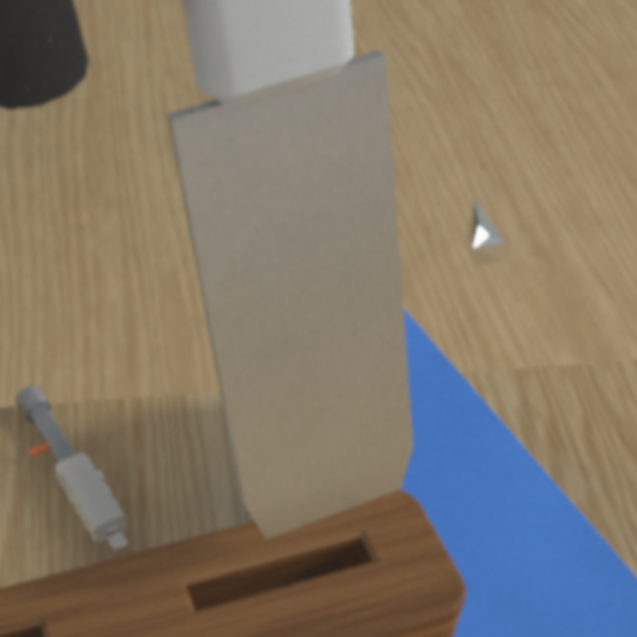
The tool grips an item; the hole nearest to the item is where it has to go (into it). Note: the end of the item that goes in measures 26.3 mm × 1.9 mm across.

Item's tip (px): (333, 511)
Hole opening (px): (280, 570)
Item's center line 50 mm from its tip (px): (294, 216)
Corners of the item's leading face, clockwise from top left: (264, 535), (397, 485), (400, 488), (266, 539)
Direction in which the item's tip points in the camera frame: [0.17, 0.80, 0.57]
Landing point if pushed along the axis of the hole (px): (326, 559)
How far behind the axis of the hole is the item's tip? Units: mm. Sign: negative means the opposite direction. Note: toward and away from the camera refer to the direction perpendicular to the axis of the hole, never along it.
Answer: +3
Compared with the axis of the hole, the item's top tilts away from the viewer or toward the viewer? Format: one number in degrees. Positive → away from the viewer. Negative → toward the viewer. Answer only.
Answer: +9
